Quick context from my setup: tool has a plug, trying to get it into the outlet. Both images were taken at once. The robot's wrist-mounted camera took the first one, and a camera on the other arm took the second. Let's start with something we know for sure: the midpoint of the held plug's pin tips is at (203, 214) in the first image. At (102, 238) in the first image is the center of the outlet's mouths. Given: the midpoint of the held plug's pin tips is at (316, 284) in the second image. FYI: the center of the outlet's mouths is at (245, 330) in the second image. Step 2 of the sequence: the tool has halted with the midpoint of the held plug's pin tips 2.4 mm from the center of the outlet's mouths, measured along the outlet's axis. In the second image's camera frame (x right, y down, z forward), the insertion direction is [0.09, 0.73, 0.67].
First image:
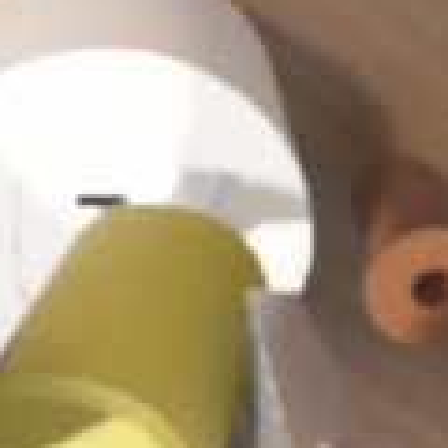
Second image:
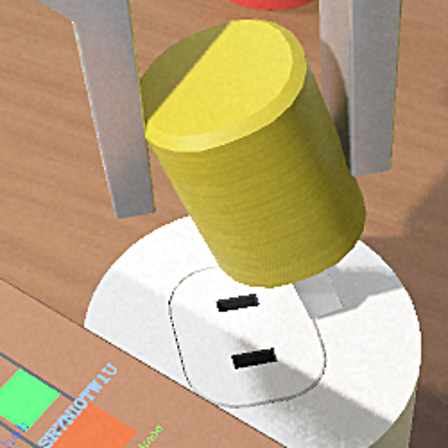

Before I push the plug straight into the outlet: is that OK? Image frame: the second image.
No. Tilt the plug's back end 16° right and 6° away from the camera, pivoting on its tip. Shift the plug 12.7 mm left and 9.2 mm toward the camera. Then guide it straight in.
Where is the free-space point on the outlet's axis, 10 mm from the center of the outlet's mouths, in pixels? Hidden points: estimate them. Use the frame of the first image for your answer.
(101, 274)
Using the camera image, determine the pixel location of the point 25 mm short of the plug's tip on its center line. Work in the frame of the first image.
(156, 307)
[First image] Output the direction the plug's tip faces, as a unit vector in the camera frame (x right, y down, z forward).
[0.30, -0.39, 0.87]
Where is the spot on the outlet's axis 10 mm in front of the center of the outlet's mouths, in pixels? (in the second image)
(244, 295)
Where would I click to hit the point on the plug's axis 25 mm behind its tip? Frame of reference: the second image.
(277, 205)
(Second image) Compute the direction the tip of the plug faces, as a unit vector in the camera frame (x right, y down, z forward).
[0.38, 0.64, 0.67]
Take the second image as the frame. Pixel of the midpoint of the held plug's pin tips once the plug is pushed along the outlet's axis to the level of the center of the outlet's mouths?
(315, 292)
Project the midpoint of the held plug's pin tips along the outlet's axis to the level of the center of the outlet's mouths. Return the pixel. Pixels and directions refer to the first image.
(202, 205)
